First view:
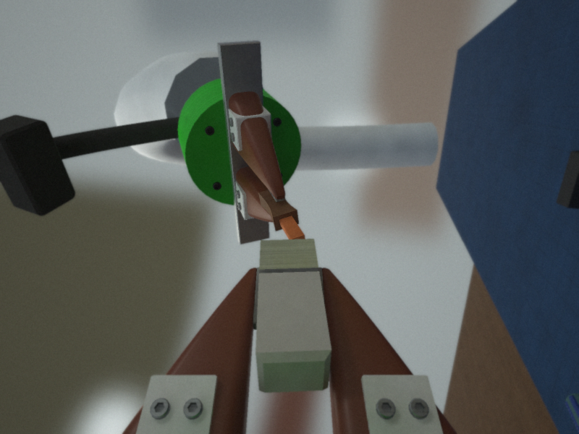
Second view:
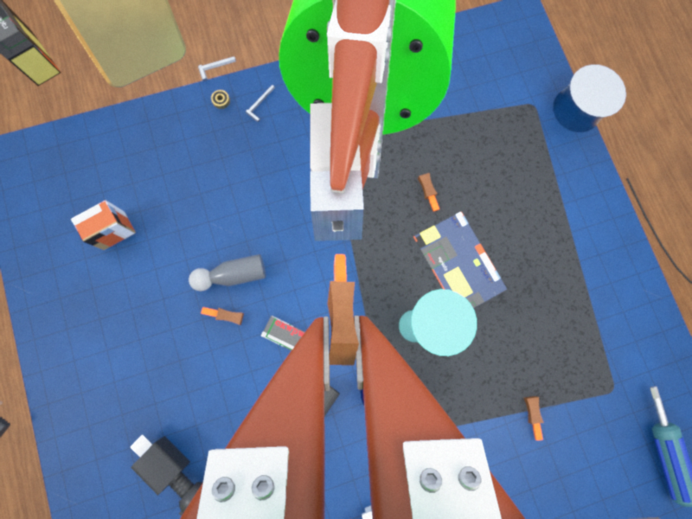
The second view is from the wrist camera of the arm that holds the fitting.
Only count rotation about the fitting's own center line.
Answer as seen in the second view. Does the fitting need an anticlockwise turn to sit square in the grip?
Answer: Yes
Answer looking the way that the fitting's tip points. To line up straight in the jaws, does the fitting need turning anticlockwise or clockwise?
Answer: Anticlockwise
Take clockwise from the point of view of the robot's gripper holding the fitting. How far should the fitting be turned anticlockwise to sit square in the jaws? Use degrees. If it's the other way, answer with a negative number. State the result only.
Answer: +7
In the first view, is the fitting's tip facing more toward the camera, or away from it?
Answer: Toward
